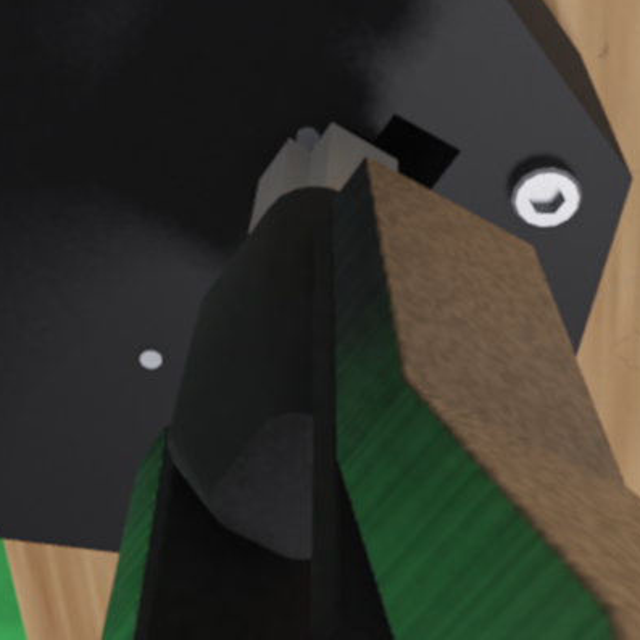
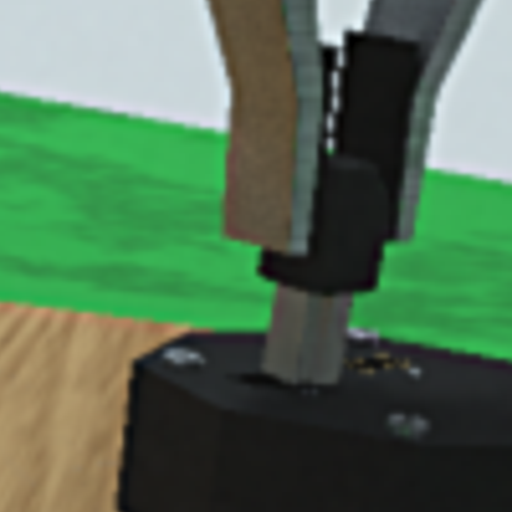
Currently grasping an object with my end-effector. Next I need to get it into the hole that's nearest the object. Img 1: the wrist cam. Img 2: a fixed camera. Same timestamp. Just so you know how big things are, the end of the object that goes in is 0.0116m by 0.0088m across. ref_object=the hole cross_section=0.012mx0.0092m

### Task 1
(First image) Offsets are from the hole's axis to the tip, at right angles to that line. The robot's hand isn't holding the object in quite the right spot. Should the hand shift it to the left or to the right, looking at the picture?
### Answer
It should shift it to the right.
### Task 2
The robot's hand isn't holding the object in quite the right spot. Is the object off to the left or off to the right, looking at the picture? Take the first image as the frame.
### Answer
It's off to the left.
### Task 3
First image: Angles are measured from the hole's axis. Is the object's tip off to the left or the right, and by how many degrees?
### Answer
The right, 3.0°
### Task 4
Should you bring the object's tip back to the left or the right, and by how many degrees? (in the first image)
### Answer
The left, 3.0°
